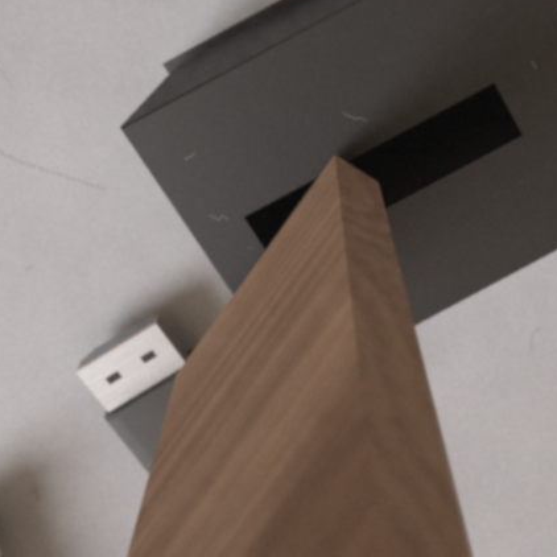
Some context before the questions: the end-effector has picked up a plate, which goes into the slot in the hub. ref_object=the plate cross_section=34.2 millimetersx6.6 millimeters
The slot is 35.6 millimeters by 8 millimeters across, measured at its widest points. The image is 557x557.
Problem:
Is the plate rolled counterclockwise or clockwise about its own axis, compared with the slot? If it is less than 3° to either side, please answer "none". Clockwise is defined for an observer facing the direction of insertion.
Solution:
counterclockwise

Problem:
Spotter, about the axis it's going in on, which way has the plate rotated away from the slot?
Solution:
Counterclockwise

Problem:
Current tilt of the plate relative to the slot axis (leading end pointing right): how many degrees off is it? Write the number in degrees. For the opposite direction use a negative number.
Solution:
-4

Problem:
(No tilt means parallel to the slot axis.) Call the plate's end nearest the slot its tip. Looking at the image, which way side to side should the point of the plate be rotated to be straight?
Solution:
Right

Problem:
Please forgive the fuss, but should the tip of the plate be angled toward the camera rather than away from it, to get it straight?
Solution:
Yes

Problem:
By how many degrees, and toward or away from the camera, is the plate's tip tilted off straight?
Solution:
3 degrees, away from the camera.

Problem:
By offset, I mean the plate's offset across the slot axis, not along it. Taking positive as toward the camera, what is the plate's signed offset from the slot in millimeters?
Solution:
-13.9 mm

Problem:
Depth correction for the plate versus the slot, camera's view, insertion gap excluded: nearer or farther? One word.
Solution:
nearer

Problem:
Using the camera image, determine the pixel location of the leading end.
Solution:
(277, 277)

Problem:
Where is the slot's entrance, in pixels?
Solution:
(384, 175)

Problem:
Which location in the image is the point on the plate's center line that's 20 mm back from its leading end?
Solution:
(270, 364)

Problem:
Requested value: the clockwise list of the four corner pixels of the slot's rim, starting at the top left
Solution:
(243, 216), (494, 82), (523, 135), (276, 267)

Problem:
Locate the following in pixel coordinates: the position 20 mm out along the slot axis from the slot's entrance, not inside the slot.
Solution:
(388, 247)

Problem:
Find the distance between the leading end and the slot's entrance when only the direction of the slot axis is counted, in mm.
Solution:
1.5

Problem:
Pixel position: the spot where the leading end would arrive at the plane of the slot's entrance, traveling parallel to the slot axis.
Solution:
(278, 271)
